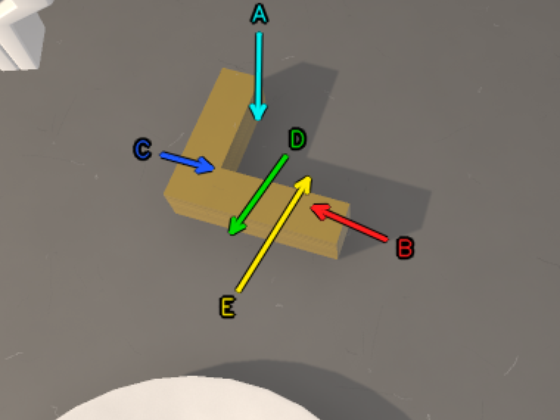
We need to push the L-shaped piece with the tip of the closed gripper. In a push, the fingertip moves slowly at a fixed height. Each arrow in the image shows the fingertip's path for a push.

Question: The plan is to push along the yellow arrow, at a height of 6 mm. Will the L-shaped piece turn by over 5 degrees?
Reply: Yes
